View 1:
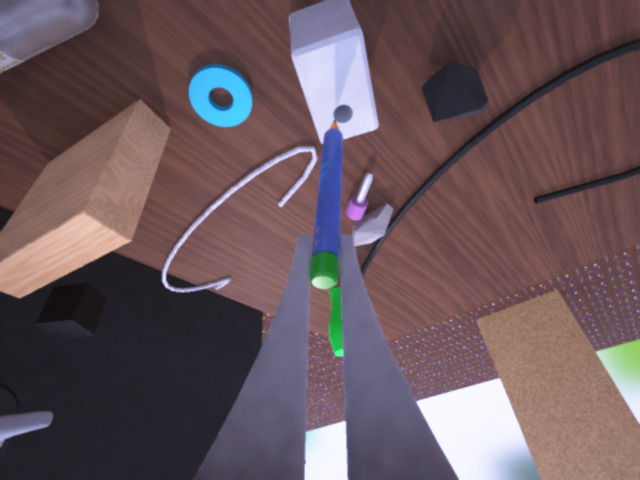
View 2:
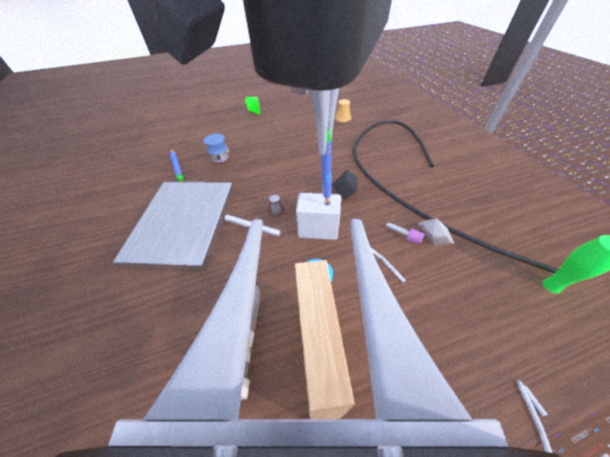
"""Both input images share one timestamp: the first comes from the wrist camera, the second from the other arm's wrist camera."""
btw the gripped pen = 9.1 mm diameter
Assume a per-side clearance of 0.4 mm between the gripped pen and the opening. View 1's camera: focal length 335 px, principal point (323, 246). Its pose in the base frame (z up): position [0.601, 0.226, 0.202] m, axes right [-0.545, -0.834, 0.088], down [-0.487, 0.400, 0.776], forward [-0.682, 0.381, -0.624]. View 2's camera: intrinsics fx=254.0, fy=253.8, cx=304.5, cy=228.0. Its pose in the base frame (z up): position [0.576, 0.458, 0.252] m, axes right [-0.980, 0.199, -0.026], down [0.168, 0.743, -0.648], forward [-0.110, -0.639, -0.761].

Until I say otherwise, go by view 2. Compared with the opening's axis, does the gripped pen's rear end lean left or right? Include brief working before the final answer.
Leading end at (327, 203)
50 mm back along its center line: (326, 171)
If it were straight, that would be at (329, 166)
The difference has a component of 2.7 px left
At about 1.04 px/mm, that's 2.7 / 1.04 = 2.6 mm
Its rear end leans asin(2.6 / 50) = 3° that way, so its leading end points right
Answer: Left

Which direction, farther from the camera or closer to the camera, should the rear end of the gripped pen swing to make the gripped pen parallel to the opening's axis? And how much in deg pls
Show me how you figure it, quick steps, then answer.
If it were straight, the gripped pen would be seen about 46° from end-on
It's seen about 38° from end-on
Its rear end leans 46 - 38 = 8° closer to the camera, so its leading end points farther from the camera
Answer: Farther, 8 degrees

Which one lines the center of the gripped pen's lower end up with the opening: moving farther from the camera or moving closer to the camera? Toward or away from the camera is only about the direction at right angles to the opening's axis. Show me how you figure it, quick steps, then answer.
View 2: leading end at (327, 203), opening at (327, 202)
View 1: leading end at (334, 120), opening at (343, 114)
Let g be the gap along the axis, d the offset away from view 2's camera, and s the offset to the right in view 2
s ≈ 0.2 mm
In view 2 it looks -1.1 mm out along the axis: 0.72 g + 0.69 d = -1.1
In view 1 it looks -4.7 mm across the axis (right is positive): 1.0 d + 0.02 s = -4.7
Solving: g = 3.0 mm, d = -4.7 mm
Answer: Farther
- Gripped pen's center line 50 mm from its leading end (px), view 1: (330, 187)
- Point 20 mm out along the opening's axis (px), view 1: (348, 137)
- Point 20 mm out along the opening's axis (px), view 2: (327, 189)
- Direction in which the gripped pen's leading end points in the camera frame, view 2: [0.09, 0.54, 0.84]
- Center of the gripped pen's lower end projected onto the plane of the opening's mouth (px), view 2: (327, 205)
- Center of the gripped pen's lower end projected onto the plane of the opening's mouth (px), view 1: (334, 117)

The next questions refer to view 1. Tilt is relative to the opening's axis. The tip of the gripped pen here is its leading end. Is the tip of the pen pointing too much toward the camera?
No

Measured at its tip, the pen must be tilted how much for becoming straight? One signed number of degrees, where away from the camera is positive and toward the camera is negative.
-3°
